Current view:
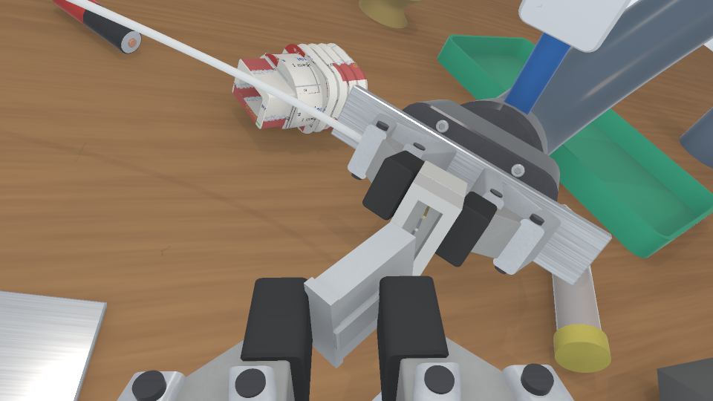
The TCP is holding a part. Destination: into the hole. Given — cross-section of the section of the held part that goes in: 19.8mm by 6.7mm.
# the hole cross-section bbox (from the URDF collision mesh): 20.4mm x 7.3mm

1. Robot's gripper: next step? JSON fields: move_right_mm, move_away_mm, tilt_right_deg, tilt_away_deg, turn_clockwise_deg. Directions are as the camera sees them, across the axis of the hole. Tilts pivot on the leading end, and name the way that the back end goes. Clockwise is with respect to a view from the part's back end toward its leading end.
{"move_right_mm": 0.0, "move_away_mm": 3.9, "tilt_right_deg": 22, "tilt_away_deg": -28, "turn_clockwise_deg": 15}

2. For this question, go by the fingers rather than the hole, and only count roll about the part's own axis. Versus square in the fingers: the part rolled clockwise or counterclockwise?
Counterclockwise

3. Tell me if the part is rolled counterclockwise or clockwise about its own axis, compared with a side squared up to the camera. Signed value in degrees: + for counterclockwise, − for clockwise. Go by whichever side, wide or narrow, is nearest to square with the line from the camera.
+28

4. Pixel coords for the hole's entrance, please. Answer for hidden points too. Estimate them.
(411, 238)

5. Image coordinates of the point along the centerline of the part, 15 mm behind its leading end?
(353, 300)

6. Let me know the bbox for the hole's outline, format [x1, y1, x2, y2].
[382, 199, 443, 274]

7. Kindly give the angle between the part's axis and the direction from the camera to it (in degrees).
58

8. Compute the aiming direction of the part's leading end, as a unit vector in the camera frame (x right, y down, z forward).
[0.70, -0.48, 0.53]

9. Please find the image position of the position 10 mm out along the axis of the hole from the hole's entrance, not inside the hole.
(405, 253)

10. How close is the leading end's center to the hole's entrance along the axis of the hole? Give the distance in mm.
22 mm

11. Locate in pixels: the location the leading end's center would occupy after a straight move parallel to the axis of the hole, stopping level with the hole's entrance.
(417, 225)

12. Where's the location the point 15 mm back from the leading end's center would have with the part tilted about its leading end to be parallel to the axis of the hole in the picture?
(387, 293)
